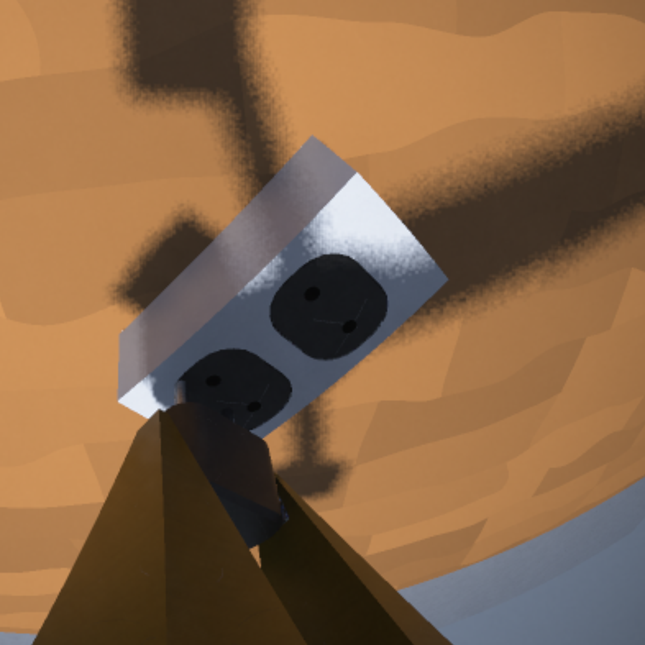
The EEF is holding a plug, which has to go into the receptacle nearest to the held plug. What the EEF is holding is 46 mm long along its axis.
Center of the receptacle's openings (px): (234, 394)
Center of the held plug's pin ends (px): (204, 398)
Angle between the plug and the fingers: 11 deg
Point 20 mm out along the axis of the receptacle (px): (244, 442)
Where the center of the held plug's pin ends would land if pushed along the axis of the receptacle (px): (203, 394)

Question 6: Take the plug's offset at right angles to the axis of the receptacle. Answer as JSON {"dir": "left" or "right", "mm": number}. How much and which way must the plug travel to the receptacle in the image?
{"dir": "right", "mm": 9.4}

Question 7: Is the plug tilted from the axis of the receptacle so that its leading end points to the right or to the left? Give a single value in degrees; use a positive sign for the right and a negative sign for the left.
2

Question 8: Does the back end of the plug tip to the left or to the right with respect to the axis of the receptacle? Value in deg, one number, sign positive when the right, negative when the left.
-2
